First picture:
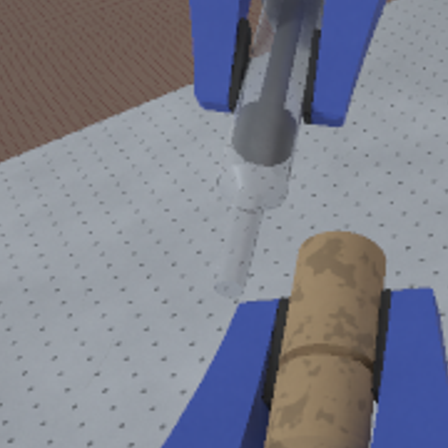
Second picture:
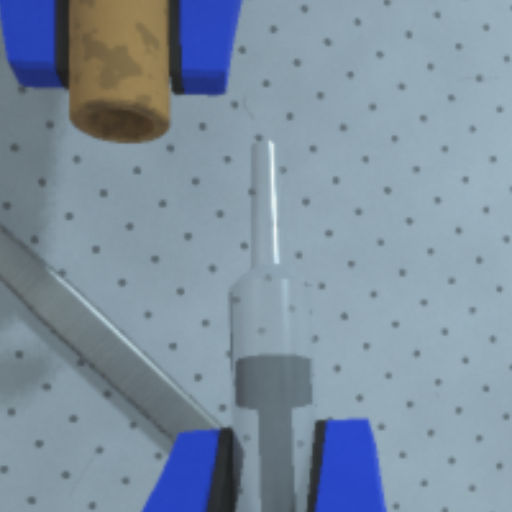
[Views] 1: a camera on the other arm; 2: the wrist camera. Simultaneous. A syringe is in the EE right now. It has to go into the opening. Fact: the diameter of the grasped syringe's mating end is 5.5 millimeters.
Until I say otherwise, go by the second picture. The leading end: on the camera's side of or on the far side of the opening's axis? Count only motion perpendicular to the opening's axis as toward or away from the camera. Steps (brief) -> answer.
The second picture: leading end at (266,148), opening at (120,124)
The first picture: leading end at (229,289), opening at (342,257)
Let g be the gap along the axis, d the offset away from the second picture's camera, and s the offset to the right in the second picture
s ≈ 19.6 mm
In the second picture it looks 1.6 mm out along the axis: 0.9 g + 0.43 d - 0.03 s = 1.6
In the first picture it looks -7.2 mm out along the axis: 0.79 g - 0.57 d - 0.23 s = -7.2
Solving: g = 0.1 mm, d = 4.9 mm
So: far side
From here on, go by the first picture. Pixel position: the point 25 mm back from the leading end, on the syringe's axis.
(255,173)
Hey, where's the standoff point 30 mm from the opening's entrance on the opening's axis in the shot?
(360,118)
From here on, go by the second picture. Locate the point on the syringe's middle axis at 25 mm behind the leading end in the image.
(271,314)
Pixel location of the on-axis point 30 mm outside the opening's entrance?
(121,341)
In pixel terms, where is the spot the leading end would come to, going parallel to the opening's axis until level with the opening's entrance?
(266,147)
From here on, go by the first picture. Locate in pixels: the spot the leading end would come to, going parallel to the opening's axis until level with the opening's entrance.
(228,290)
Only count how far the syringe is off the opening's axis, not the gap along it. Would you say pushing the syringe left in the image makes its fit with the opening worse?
Yes
